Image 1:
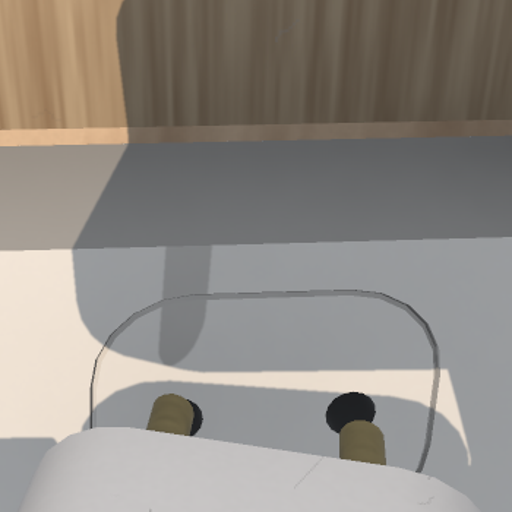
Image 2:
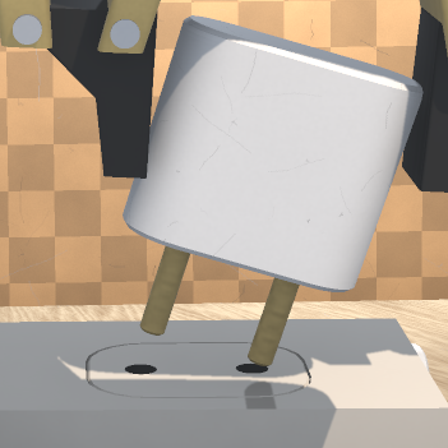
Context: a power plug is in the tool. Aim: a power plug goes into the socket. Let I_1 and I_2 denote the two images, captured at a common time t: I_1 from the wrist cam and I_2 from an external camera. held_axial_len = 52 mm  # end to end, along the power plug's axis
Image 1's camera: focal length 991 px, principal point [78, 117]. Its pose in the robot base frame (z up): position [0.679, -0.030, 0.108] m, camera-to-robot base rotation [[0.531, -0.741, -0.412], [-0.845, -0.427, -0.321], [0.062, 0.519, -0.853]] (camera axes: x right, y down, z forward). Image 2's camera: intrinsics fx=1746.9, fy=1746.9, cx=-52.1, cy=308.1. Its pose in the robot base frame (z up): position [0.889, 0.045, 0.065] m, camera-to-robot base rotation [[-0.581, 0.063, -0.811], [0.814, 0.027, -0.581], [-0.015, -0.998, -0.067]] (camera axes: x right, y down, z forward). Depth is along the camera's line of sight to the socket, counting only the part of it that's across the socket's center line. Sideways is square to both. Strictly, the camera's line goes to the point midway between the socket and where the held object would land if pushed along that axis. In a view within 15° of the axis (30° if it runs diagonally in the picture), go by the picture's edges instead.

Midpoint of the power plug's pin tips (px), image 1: [265, 422]
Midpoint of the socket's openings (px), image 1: [264, 416]
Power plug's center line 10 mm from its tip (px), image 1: [259, 486]
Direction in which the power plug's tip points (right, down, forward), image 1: [0.23, -0.32, 0.92]
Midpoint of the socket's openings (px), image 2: [196, 368]
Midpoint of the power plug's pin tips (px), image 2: [205, 347]
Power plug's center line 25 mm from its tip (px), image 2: [251, 208]
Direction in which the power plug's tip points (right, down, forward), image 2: [-0.27, 0.92, 0.28]
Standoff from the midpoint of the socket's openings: 4.8 mm
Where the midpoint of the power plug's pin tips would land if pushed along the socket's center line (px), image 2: [204, 374]
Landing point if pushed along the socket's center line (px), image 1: [254, 394]
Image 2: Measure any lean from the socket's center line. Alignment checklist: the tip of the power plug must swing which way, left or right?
right
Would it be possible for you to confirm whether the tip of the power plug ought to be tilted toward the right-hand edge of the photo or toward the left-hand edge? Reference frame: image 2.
It ought to be tilted toward the right-hand edge.
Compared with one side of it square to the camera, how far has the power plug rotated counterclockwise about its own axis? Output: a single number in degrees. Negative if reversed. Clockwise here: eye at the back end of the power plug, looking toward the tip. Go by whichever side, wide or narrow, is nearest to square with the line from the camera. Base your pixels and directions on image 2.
9
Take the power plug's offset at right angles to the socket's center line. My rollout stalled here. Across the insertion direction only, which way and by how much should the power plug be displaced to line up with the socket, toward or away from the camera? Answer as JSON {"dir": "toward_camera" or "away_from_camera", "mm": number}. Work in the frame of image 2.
{"dir": "away_from_camera", "mm": 2.8}
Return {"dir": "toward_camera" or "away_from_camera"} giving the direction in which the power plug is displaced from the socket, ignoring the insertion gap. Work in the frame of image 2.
{"dir": "toward_camera"}
